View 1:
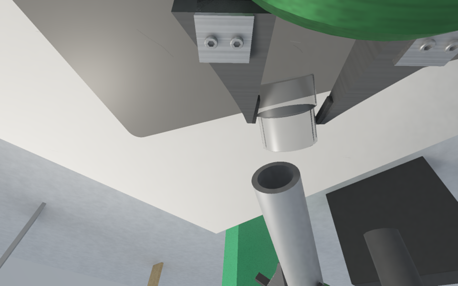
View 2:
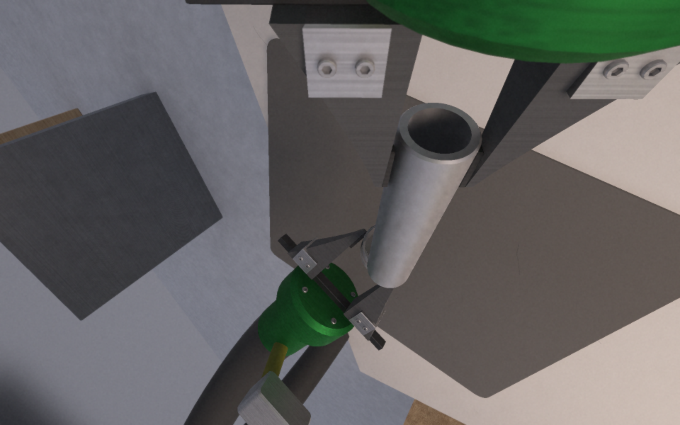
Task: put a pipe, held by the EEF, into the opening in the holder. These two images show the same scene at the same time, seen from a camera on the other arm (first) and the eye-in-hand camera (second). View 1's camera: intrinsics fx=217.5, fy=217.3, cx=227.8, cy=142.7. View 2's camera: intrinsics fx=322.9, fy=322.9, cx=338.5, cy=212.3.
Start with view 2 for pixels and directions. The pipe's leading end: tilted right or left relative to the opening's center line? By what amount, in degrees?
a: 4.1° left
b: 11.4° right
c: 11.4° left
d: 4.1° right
a
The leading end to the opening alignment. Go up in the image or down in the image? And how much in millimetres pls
up, 18 mm
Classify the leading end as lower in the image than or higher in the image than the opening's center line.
lower
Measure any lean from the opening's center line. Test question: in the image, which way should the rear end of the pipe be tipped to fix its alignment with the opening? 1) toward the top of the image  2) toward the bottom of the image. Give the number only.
2
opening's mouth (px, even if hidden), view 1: x=289, y=142
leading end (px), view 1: x=274, y=176
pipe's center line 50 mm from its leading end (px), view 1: x=291, y=234
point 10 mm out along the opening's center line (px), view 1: x=291, y=158
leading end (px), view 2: x=388, y=267
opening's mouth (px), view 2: x=385, y=244
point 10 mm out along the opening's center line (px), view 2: x=386, y=241
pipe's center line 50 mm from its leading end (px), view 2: x=402, y=229
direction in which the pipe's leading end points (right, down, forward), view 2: [-0.01, 0.52, 0.86]
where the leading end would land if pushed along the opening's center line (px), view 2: x=386, y=270
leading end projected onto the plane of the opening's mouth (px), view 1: x=271, y=153
